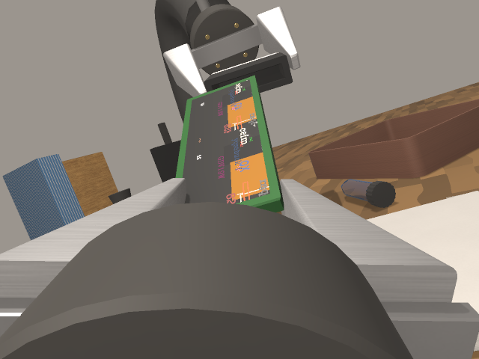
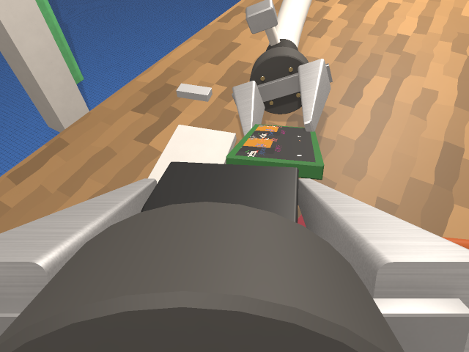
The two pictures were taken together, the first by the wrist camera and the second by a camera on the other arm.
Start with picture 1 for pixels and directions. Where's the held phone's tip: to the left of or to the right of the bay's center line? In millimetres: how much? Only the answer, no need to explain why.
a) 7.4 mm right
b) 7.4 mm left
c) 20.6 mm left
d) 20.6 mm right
c
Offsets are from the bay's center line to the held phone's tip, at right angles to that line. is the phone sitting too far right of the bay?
no
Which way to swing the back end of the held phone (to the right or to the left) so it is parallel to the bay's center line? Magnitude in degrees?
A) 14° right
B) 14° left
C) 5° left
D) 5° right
C
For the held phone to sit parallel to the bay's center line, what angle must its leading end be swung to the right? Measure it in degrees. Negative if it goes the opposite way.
5
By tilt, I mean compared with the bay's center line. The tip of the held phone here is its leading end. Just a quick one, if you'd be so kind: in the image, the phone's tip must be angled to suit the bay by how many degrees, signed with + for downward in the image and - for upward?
+17°
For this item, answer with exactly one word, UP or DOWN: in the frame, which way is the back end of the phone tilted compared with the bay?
DOWN
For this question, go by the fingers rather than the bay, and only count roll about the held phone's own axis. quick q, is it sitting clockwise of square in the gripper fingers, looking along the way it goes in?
no
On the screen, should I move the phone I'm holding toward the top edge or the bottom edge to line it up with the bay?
top
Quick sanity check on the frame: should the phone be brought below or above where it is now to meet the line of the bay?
Above
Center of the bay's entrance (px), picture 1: (248, 82)
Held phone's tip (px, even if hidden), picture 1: (222, 92)
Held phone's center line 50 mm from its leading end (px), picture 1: (223, 124)
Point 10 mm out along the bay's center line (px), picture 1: (248, 83)
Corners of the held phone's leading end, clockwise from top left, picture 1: (188, 99), (254, 76), (256, 84), (192, 107)
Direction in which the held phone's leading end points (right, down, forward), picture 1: [-0.06, -0.64, 0.77]
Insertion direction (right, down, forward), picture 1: [0.02, -0.38, 0.92]
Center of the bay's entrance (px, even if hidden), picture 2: (233, 181)
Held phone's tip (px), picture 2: (273, 168)
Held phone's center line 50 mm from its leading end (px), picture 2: (278, 149)
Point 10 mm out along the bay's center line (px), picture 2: (236, 171)
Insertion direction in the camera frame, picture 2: [-0.17, 0.56, -0.81]
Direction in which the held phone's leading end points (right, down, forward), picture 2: [-0.18, 0.27, -0.94]
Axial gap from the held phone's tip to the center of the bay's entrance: 15.0 mm
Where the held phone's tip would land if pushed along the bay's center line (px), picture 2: (271, 183)
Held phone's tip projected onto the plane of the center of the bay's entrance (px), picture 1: (223, 89)
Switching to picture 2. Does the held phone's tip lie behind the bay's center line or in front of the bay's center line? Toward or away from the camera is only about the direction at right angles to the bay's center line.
In front
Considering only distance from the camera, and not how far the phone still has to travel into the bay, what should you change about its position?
Move it farther from the camera
